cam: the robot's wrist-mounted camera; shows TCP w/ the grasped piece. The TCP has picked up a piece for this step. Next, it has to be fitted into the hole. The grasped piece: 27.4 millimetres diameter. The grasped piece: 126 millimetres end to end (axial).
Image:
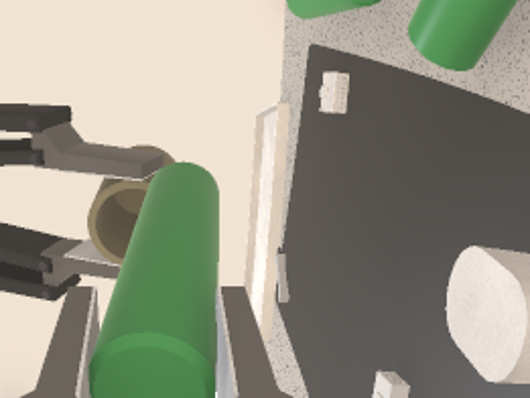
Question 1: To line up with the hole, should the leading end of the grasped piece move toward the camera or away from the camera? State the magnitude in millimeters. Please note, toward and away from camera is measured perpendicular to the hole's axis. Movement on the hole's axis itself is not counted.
away, 18.7 mm

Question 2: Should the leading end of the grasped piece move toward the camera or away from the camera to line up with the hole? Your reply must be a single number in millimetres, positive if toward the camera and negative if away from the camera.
-18.7

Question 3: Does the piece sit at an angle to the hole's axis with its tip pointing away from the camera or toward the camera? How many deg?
toward, 2°

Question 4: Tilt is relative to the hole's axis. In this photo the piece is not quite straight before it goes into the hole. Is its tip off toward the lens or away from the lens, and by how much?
Toward the lens, 2°

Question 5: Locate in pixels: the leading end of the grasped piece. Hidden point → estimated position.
[183, 194]

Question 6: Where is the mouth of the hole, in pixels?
[134, 225]

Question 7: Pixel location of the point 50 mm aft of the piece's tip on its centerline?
[174, 245]

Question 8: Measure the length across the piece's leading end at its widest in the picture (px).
61 px

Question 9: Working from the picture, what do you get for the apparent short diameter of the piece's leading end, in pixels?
56 px

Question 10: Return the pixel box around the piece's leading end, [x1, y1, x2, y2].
[153, 165, 214, 222]

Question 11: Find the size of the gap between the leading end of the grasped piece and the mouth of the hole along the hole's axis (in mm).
8.4 mm

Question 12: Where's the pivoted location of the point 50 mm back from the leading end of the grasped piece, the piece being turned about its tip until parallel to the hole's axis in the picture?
[183, 242]

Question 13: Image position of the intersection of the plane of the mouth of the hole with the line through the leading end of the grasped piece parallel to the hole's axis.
[184, 188]

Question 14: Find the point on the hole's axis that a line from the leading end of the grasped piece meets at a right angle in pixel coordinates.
[132, 232]

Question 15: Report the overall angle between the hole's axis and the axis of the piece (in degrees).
3°
